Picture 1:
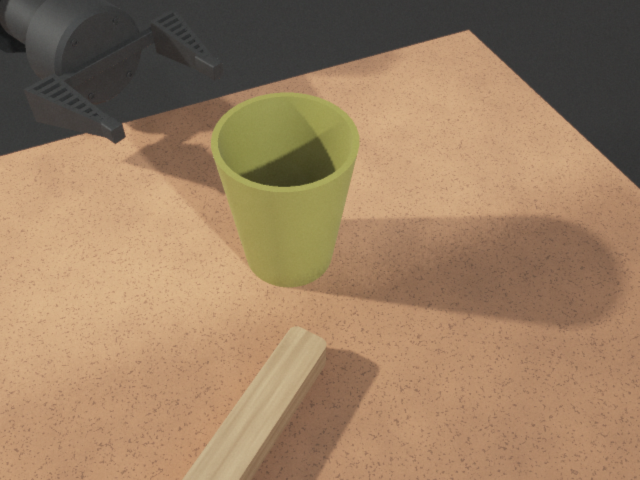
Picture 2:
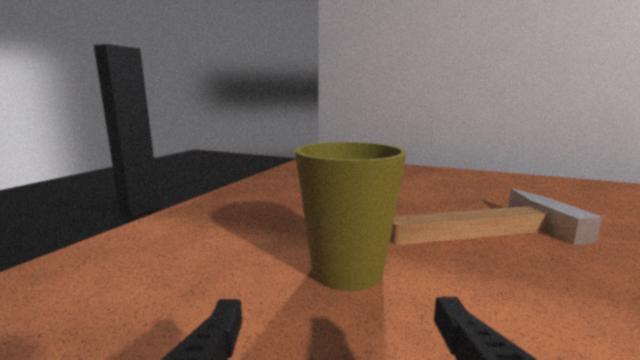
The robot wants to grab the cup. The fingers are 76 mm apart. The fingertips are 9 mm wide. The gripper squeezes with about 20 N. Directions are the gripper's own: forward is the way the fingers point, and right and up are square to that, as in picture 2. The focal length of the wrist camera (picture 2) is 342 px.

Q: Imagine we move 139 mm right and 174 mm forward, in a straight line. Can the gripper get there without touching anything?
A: No

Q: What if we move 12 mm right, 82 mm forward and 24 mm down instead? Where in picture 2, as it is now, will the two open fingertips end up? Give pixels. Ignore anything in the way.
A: [288, 263] and [406, 262]

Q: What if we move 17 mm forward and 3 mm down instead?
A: [250, 294] and [420, 292]
